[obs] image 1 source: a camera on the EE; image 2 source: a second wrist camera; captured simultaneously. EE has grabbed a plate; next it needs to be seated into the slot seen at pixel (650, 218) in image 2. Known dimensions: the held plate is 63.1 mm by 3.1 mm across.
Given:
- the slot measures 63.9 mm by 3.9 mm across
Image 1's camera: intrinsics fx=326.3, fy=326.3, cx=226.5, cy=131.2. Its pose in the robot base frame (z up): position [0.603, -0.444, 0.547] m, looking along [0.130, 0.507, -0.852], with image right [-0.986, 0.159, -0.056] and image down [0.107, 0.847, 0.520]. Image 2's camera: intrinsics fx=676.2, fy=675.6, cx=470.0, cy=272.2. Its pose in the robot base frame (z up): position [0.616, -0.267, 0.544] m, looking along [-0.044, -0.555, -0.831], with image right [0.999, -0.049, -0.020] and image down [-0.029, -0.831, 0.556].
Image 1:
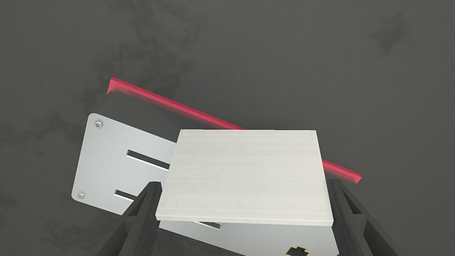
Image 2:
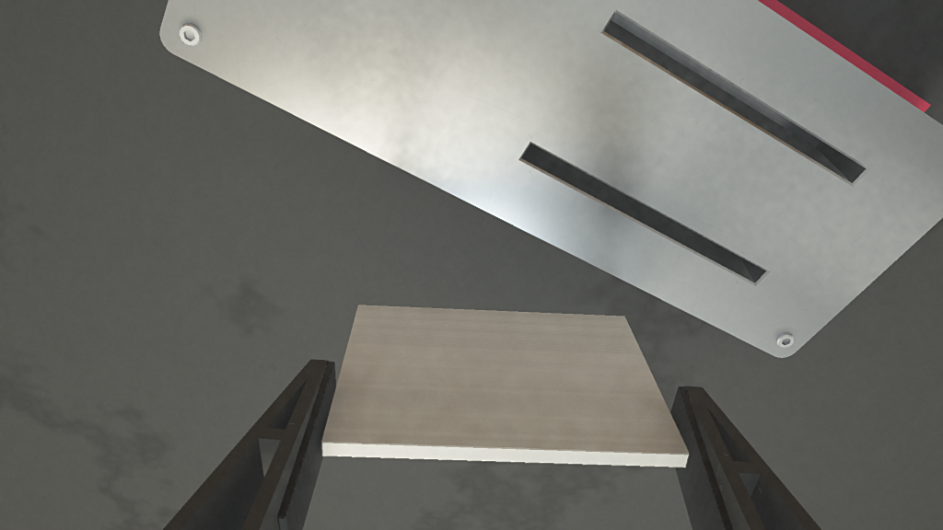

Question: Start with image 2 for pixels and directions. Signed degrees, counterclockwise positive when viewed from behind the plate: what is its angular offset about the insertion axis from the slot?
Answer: +25.6
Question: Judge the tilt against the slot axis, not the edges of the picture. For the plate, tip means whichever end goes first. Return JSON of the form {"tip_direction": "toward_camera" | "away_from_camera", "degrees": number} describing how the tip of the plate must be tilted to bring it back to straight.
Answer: {"tip_direction": "toward_camera", "degrees": 7.6}
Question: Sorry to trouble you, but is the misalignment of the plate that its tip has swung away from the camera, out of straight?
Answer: Yes
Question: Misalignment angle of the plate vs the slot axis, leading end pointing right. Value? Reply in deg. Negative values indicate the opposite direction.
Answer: -4.3
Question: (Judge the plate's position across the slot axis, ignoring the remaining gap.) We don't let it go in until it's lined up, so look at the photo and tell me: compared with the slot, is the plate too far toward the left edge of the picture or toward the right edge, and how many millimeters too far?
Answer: Toward the left edge, 39.0 mm
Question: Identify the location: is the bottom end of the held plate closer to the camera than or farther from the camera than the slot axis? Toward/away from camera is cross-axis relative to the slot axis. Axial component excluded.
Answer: farther
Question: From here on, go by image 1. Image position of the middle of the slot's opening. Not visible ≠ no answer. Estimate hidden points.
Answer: [186, 173]
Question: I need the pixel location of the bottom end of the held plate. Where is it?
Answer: [246, 132]
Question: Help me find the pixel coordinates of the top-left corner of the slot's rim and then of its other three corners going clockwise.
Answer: [128, 150], [242, 190], [239, 195], [126, 155]
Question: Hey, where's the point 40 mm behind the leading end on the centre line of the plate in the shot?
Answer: [243, 200]
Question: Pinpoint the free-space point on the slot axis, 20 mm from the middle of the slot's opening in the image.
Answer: [179, 200]
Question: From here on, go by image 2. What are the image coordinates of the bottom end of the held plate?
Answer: [492, 315]
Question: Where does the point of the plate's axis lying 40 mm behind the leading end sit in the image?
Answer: [503, 421]
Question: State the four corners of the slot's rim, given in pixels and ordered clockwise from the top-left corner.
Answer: [531, 143], [767, 272], [755, 284], [521, 159]
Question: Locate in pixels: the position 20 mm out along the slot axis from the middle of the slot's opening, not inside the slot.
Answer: [670, 268]
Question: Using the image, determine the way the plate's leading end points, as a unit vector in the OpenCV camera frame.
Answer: [-0.02, -0.43, 0.90]
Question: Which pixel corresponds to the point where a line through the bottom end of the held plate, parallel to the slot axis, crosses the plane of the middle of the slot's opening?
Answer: [492, 308]
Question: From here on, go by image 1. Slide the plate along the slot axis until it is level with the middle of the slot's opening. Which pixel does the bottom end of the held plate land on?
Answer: [246, 128]
